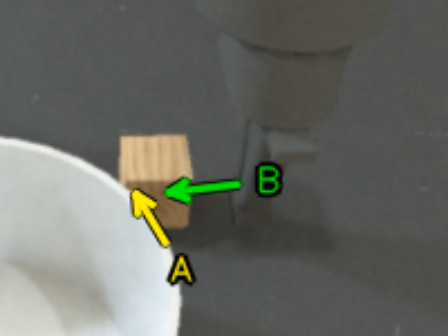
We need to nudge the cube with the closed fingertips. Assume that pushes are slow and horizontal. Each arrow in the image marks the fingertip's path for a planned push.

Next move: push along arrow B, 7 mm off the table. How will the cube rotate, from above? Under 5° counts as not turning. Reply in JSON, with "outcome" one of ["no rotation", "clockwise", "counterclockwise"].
{"outcome": "no rotation"}
